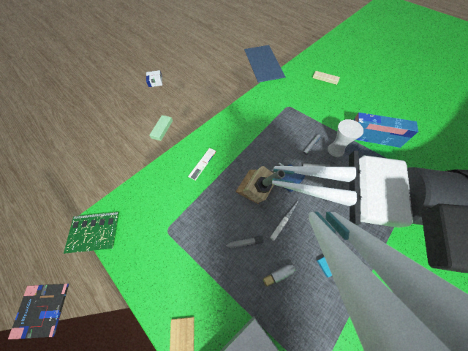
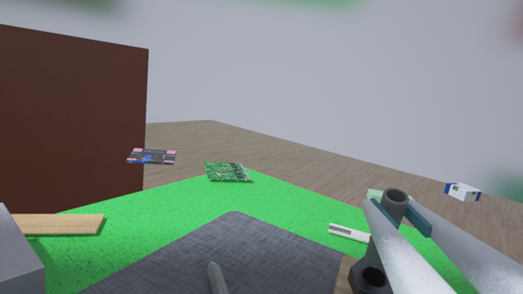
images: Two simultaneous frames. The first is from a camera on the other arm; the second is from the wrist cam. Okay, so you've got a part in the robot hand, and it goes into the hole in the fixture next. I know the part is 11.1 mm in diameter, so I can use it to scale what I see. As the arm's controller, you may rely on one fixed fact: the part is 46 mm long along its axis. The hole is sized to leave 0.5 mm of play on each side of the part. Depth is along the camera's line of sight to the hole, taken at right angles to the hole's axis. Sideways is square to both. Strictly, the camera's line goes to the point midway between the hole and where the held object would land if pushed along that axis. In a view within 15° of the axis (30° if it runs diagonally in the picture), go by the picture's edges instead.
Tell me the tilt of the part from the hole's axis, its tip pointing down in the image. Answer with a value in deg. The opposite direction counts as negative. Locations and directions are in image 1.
0.0
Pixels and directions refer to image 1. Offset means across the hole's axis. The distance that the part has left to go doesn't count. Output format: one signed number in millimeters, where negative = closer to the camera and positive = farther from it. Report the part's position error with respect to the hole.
-2.7
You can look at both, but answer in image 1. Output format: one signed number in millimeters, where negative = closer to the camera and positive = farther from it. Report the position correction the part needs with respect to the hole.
2.7
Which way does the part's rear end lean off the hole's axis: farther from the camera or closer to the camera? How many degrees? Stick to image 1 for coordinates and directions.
0.0°
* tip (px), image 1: (265, 182)
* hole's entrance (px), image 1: (264, 184)
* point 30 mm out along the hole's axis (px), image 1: (274, 179)
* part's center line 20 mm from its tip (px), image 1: (272, 179)
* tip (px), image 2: (375, 259)
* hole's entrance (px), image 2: (374, 275)
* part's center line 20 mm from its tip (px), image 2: (383, 234)
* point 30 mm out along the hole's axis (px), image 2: (387, 238)
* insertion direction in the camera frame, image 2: [0.01, 0.83, 0.56]
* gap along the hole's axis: 9.9 mm
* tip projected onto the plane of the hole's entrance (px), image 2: (371, 270)
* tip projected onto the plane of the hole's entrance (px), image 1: (263, 184)
